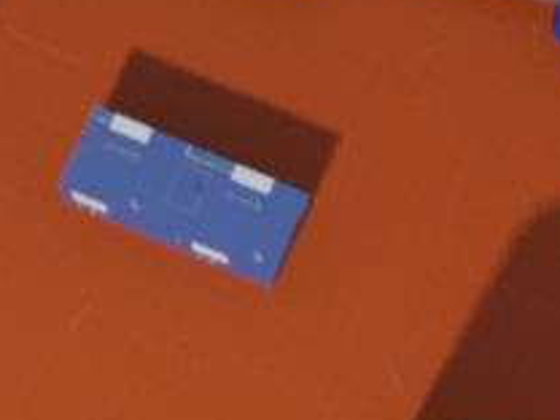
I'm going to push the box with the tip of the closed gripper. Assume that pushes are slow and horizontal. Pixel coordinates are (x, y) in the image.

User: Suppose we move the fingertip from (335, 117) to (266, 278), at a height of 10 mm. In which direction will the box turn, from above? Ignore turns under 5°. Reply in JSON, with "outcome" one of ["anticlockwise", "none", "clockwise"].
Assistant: {"outcome": "clockwise"}
